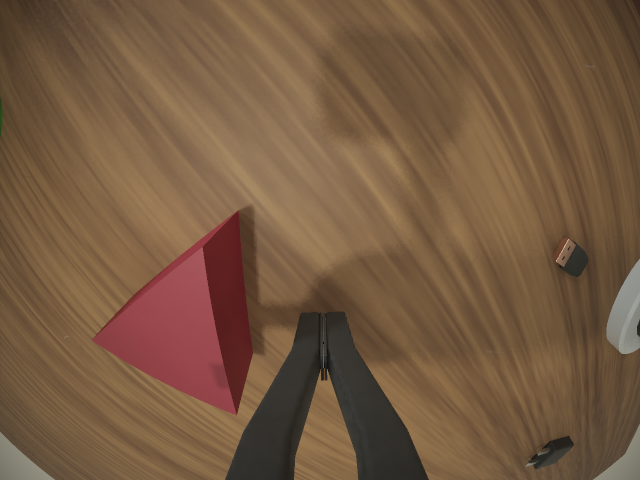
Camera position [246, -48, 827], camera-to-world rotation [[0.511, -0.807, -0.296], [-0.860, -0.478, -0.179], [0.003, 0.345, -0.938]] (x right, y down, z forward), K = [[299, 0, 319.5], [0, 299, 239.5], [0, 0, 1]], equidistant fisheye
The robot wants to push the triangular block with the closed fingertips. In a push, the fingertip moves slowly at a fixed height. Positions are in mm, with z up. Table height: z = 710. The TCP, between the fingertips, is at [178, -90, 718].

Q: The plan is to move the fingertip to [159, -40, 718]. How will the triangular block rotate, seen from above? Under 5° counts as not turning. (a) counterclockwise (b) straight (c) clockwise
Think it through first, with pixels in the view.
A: The push goes from [323, 324] to [205, 303].
In the view, it goes mostly left.
The center of mass is at [188, 316]. Projected to the push's height, it's at [198, 300].
The push's line passes through the center of mass.
Pushing left, through the center of mass, slides it with almost no turn.
Answer: b

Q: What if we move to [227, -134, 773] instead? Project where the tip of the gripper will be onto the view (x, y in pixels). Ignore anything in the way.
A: [526, 363]

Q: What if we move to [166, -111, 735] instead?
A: [349, 384]

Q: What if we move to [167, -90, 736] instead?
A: [309, 368]

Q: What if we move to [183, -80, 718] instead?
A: [308, 306]

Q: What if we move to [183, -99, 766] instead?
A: [356, 411]
